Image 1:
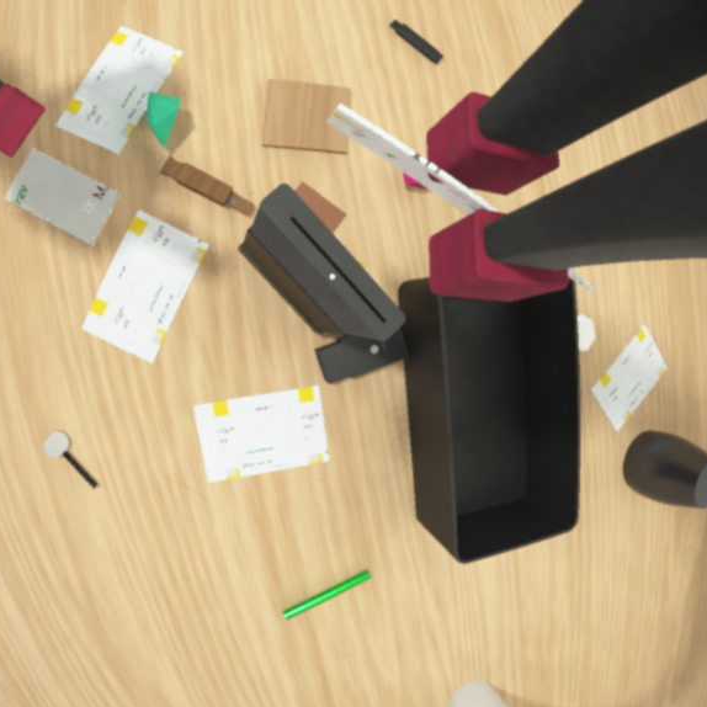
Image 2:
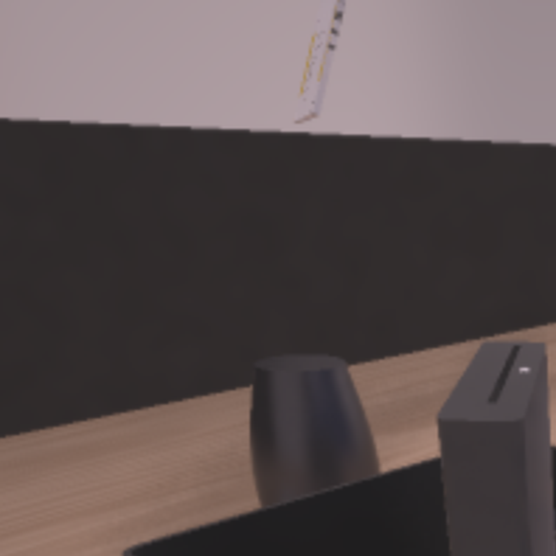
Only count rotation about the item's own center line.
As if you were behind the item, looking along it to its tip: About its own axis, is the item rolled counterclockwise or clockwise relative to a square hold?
clockwise
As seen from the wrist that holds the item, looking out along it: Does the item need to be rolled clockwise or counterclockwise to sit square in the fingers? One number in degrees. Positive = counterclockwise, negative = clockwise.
30
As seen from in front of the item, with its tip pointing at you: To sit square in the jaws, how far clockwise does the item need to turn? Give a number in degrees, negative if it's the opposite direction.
30
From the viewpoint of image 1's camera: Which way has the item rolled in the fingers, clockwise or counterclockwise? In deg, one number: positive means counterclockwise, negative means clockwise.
-30
